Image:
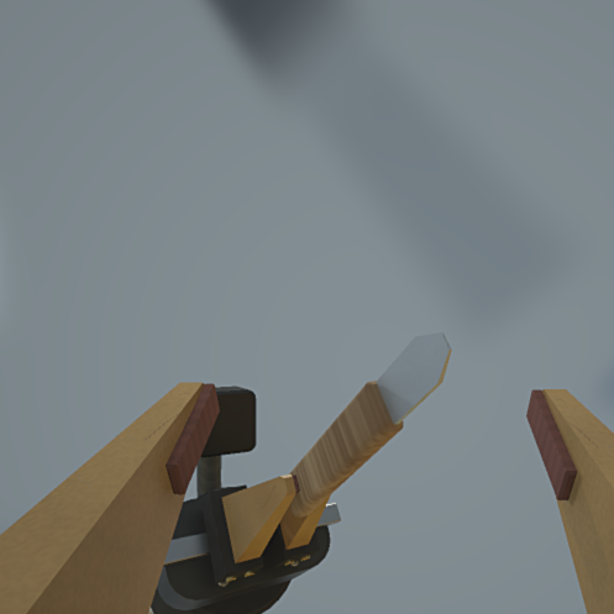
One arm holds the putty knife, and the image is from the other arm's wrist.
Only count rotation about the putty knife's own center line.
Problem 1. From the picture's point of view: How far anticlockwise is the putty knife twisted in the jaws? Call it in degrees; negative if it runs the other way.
2
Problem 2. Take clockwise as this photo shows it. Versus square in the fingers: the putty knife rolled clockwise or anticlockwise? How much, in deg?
Anticlockwise, 2°
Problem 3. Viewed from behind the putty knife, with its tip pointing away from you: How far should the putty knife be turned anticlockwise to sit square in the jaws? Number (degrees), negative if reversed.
2
